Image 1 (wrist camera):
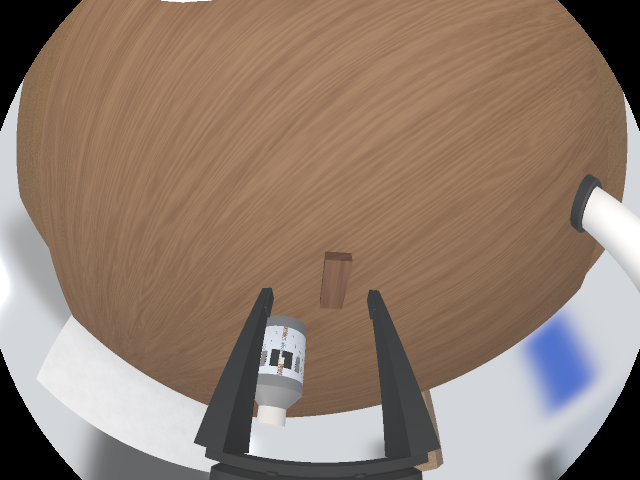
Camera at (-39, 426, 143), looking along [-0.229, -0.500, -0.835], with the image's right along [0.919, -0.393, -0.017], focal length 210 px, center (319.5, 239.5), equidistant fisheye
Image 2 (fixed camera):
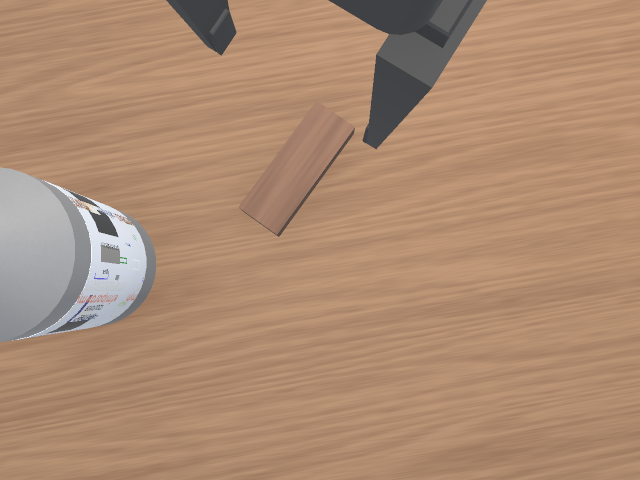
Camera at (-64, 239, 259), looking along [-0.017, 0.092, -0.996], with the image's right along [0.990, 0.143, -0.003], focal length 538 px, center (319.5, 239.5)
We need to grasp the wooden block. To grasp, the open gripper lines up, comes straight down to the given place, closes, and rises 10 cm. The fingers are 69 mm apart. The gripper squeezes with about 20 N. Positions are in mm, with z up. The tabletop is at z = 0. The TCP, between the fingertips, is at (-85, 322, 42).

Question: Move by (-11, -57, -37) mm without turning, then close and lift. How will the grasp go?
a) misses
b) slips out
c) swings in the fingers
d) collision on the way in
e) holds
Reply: e

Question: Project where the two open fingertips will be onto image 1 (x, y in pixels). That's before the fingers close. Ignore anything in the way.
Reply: (299, 303) and (365, 303)
